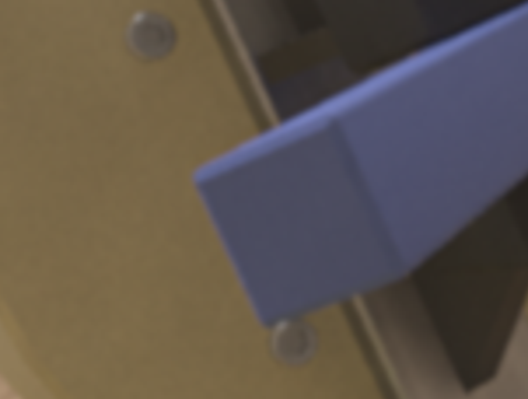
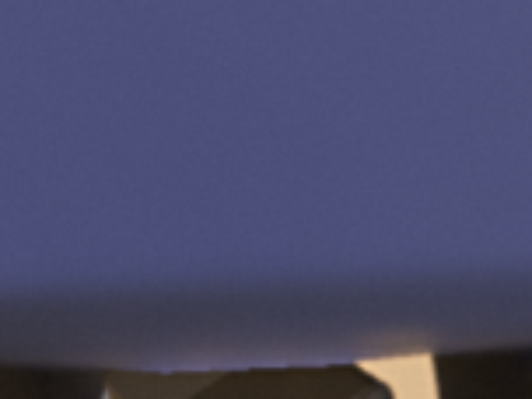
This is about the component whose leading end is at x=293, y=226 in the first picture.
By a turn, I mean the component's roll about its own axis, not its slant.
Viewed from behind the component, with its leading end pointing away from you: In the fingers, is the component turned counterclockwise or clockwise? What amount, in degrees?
0.0°
